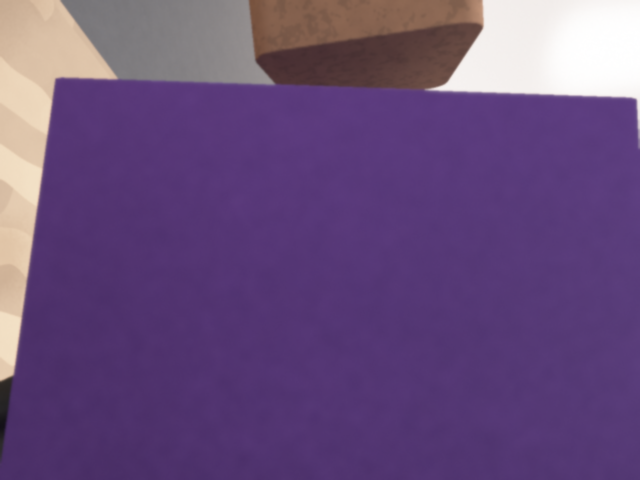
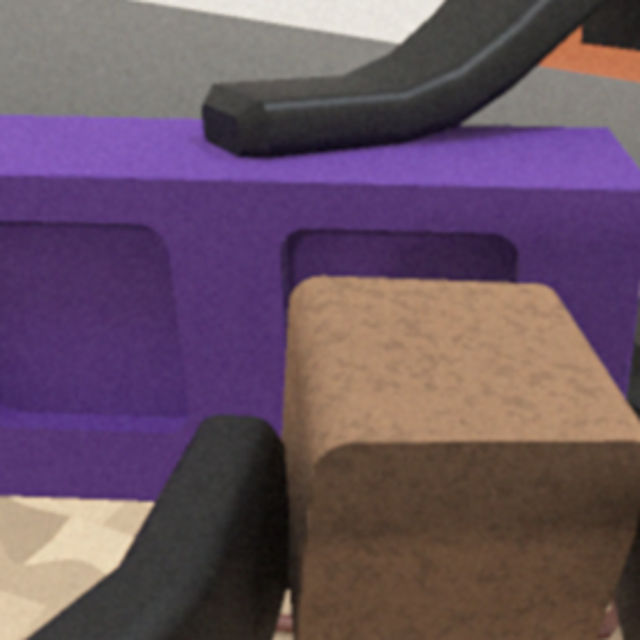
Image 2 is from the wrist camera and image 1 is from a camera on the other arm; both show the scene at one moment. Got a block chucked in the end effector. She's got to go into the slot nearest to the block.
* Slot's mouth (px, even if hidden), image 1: (354, 185)
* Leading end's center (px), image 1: (366, 74)
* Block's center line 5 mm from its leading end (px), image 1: (363, 31)
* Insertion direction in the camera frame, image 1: [-0.05, 0.99, -0.12]
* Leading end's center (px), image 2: (414, 395)
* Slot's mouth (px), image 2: (399, 342)
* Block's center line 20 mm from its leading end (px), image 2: (467, 562)
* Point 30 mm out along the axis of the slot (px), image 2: (367, 514)
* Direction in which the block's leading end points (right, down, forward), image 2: [-0.18, -0.57, 0.80]
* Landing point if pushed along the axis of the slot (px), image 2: (422, 335)
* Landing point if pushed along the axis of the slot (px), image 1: (362, 180)
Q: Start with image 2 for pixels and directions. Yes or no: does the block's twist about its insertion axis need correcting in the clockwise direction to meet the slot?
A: No
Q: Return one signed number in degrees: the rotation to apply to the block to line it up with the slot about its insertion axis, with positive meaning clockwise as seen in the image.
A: -7
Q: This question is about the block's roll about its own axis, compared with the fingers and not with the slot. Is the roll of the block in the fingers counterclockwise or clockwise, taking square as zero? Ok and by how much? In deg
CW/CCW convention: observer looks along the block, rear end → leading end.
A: Clockwise, 8 deg
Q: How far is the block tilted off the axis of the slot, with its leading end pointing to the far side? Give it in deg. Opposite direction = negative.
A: -6
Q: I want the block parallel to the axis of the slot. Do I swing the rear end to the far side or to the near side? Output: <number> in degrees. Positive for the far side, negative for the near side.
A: -6
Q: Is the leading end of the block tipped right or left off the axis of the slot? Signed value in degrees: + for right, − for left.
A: -15
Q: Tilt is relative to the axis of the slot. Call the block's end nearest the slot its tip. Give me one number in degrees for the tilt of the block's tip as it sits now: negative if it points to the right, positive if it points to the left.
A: +15°
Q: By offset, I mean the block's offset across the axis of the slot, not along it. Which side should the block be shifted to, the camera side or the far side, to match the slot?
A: The far side, 1 mm.
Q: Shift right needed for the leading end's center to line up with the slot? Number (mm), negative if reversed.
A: -2
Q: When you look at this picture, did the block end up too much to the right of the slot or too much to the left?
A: right
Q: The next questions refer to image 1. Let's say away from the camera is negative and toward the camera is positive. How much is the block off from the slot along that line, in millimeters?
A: +2 mm
